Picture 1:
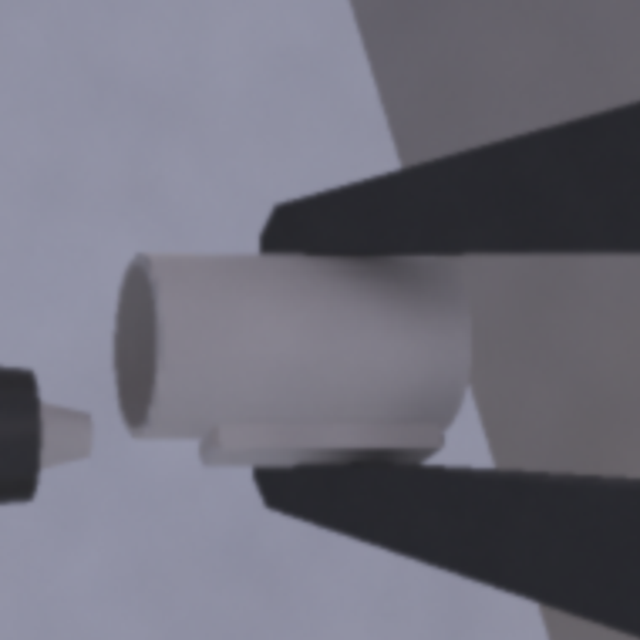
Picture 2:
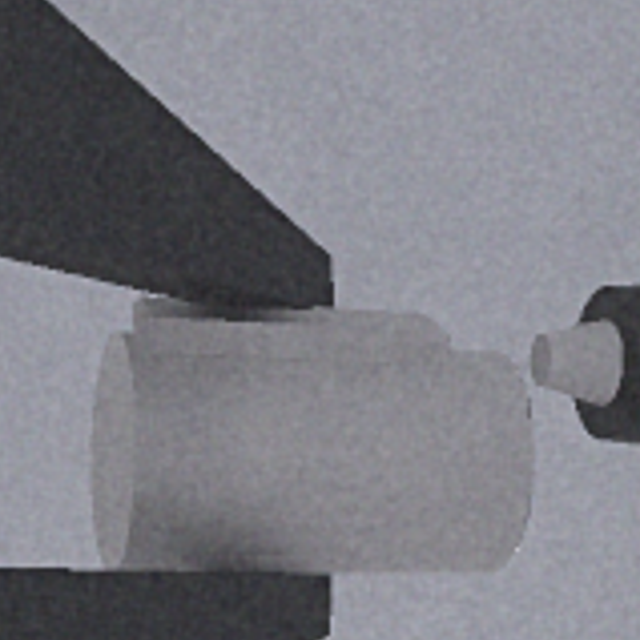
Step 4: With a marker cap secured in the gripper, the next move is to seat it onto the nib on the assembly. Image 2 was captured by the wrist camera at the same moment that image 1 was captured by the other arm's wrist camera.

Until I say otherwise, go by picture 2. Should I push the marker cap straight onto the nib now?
No. Shift the marker cap 8.2 mm up in the image and 1.4 mm farther from the camera. Then guide it straight on.
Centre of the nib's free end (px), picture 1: (88, 435)
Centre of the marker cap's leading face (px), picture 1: (135, 346)
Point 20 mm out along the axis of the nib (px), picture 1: (293, 435)
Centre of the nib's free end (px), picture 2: (540, 359)
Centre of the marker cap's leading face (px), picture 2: (494, 462)
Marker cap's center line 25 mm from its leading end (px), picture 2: (172, 453)
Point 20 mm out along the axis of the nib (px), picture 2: (295, 346)
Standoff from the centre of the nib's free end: 4.2 mm
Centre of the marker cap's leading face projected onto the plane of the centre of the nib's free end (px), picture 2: (543, 463)
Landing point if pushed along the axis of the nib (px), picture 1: (91, 346)
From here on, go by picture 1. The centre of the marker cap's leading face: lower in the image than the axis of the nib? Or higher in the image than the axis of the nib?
Higher
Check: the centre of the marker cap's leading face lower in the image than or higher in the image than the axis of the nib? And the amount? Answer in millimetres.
Higher, 8.3 mm
